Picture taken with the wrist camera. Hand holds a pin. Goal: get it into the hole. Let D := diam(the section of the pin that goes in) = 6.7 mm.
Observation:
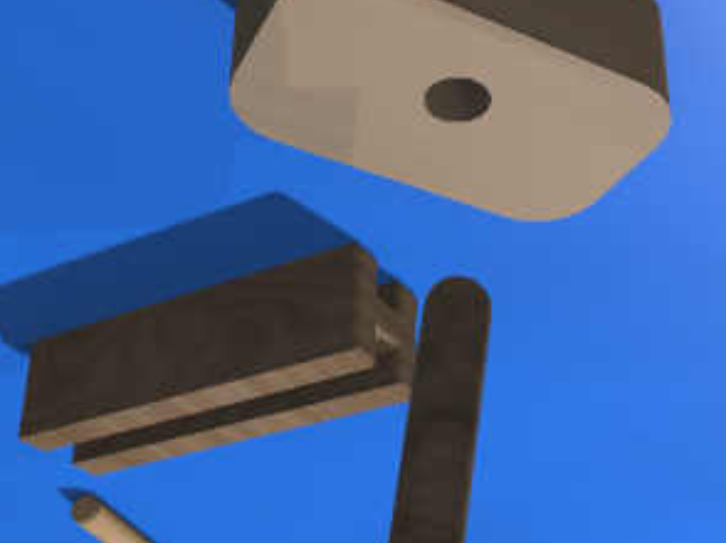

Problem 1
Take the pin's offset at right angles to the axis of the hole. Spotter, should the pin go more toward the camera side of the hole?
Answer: No

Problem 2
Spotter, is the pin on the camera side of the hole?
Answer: Yes

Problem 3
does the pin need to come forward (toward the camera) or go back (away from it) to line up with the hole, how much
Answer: back, 2.9 mm

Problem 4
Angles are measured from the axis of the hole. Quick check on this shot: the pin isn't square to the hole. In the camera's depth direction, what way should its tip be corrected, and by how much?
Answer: Toward the camera, 4°

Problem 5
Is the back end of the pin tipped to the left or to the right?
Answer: left

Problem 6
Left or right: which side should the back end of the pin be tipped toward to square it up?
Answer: Right

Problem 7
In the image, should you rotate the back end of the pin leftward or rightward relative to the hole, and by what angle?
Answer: Rightward, 7°
